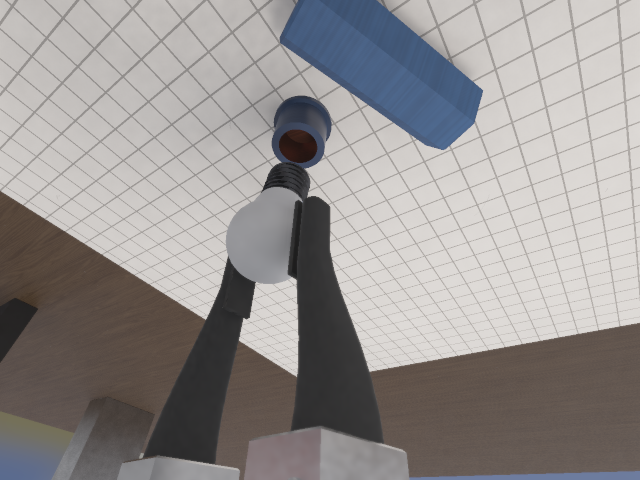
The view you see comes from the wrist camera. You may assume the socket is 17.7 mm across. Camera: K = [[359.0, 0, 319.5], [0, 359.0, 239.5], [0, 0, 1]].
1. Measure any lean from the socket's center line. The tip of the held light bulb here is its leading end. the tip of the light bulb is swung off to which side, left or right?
right
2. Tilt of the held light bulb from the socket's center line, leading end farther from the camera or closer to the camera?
Farther
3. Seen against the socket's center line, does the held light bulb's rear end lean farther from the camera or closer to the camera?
Closer
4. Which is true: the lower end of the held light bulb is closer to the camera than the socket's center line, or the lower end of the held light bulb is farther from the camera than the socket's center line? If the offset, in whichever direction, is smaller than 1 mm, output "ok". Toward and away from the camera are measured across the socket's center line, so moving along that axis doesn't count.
Closer
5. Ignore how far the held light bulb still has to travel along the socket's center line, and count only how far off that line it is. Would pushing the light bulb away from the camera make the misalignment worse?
No
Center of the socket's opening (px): x=298, y=146
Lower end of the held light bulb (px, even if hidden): x=289, y=179
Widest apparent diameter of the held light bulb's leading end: 40 px
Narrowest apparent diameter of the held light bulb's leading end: 32 px
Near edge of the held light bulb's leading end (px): x=293, y=163
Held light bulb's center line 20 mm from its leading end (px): x=279, y=212
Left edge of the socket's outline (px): x=279, y=142
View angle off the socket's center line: 34°
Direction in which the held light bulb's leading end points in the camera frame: [0.12, -0.69, 0.71]
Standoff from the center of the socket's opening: 29.5 mm
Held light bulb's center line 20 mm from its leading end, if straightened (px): x=281, y=214
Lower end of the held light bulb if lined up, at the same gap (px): x=289, y=188
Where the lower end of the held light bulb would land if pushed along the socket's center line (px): x=298, y=138
